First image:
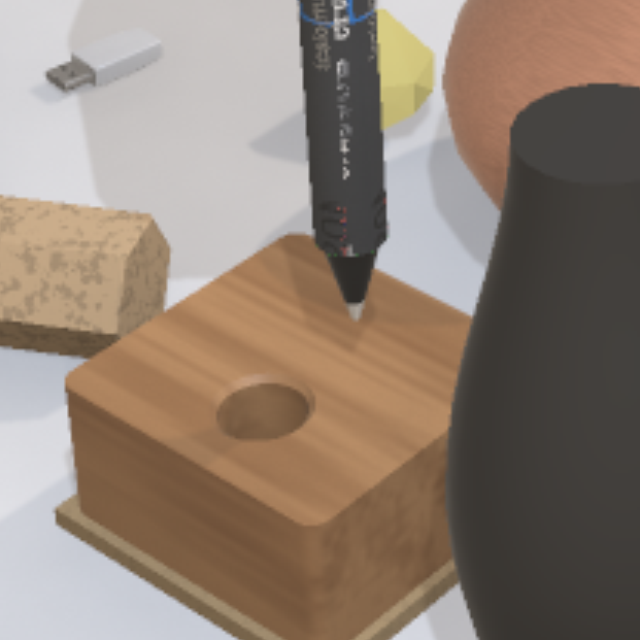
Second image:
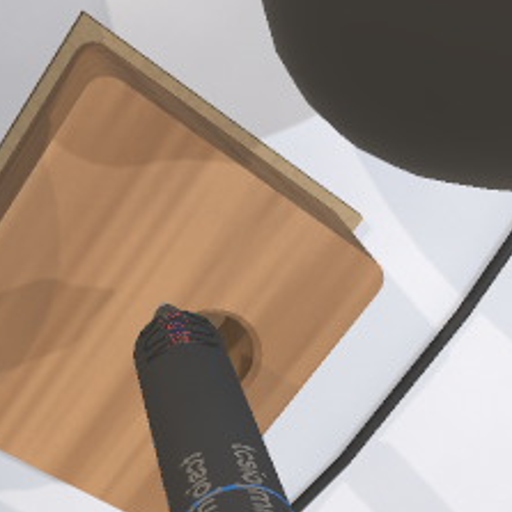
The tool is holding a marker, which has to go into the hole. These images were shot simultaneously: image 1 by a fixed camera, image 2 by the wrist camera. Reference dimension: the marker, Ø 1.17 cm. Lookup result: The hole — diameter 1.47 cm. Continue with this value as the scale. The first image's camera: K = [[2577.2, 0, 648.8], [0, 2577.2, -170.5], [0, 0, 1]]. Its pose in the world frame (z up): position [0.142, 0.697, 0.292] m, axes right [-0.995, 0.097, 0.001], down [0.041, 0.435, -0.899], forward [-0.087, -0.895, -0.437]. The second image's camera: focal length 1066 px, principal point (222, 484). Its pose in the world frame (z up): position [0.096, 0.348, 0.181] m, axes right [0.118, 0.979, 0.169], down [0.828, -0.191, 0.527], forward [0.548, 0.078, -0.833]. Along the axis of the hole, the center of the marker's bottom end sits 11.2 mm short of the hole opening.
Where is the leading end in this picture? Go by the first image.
(355, 318)

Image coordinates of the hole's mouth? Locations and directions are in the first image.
(262, 406)

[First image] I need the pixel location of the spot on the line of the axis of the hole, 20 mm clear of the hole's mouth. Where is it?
(254, 303)

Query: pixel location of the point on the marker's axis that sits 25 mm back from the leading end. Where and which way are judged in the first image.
(348, 187)

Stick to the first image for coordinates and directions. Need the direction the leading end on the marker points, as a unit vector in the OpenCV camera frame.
[0.00, 0.90, 0.44]

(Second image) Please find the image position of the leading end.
(163, 304)

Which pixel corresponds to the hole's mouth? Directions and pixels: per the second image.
(209, 359)

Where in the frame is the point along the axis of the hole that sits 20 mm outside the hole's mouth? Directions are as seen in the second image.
(232, 418)

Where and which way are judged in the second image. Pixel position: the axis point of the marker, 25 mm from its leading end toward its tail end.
(188, 384)

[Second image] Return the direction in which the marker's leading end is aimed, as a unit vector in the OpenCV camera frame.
[-0.17, -0.53, 0.83]

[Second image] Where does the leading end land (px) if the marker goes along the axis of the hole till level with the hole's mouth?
(154, 276)

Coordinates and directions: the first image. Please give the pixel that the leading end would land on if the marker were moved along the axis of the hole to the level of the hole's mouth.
(359, 375)

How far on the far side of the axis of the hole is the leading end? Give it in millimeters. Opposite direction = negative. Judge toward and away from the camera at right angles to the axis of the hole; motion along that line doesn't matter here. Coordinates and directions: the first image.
6

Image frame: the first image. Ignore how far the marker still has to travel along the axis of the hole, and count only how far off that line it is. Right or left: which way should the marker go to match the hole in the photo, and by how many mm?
Left, 16 mm

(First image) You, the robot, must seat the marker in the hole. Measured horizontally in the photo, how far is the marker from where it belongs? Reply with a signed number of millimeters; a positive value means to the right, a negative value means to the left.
+16 mm

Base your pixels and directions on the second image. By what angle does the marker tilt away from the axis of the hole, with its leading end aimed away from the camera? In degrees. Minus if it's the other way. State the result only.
0
